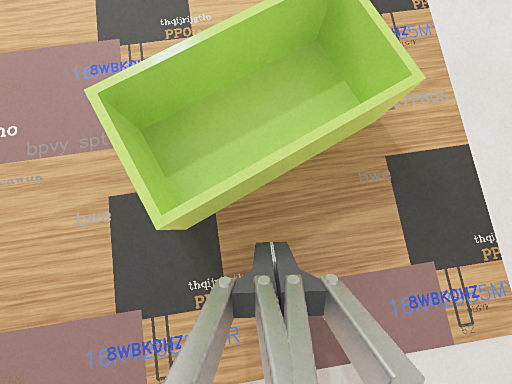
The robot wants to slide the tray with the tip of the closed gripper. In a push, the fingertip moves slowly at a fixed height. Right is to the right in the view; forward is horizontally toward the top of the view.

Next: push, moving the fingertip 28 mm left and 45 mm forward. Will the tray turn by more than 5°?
Yes
